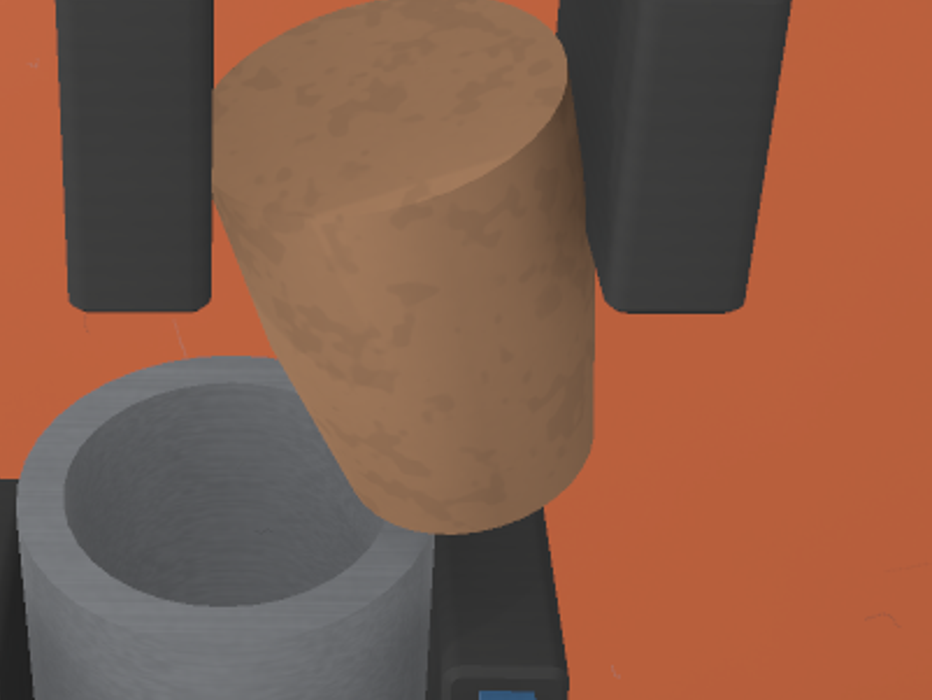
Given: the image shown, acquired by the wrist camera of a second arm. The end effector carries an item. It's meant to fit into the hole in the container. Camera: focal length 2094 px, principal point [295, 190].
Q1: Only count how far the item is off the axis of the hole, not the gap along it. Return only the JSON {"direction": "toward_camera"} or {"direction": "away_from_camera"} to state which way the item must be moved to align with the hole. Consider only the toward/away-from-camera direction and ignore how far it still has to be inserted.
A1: {"direction": "toward_camera"}

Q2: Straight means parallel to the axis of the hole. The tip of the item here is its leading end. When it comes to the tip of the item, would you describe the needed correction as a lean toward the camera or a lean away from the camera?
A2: Toward

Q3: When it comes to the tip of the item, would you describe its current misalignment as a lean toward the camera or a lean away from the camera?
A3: Away

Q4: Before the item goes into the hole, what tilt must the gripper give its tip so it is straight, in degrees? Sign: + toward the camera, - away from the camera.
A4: +1.7°

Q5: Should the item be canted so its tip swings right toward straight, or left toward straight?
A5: Left

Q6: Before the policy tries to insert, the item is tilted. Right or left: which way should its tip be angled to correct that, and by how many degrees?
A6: Left, 13.9 degrees

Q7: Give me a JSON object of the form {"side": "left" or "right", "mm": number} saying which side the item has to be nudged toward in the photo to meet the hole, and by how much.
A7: {"side": "left", "mm": 14.8}
